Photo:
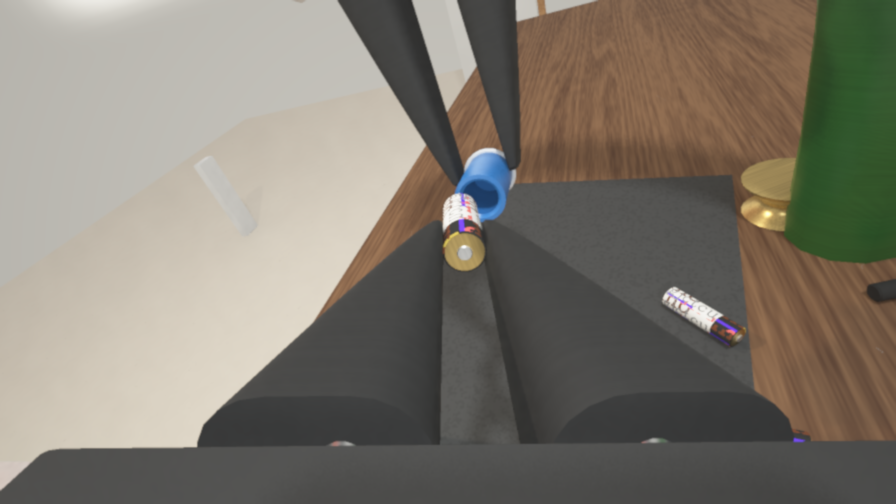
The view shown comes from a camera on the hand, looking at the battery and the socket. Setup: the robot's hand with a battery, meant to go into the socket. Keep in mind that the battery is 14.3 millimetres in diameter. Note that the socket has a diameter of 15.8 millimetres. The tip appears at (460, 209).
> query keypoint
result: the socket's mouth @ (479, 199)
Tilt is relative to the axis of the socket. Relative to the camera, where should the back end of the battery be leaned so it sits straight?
Away from the camera
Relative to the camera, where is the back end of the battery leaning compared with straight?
Toward the camera
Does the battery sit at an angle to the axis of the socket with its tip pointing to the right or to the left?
left
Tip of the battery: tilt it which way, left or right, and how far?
9° to the right
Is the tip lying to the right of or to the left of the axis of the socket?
left
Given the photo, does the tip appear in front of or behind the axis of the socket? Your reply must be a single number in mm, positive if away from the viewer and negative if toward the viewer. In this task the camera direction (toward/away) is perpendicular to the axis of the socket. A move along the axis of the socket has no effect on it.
6.7
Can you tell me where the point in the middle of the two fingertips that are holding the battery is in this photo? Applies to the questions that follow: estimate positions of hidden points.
(462, 235)
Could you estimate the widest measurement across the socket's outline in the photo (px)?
37 px
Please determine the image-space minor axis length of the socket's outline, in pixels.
33 px
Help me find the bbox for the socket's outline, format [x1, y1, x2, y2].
[461, 181, 498, 215]
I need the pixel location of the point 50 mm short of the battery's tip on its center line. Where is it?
(464, 252)
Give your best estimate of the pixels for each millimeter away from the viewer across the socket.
2.1
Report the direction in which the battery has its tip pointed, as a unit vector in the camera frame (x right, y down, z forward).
[0.01, -0.37, 0.93]
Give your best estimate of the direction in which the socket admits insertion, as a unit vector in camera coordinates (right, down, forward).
[0.24, -0.52, 0.82]
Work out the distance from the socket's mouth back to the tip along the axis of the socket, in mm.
3.4 mm
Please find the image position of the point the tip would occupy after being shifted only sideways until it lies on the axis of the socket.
(478, 202)
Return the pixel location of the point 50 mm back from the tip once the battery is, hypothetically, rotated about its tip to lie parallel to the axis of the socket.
(429, 275)
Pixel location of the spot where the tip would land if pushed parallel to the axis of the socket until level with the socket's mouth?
(461, 206)
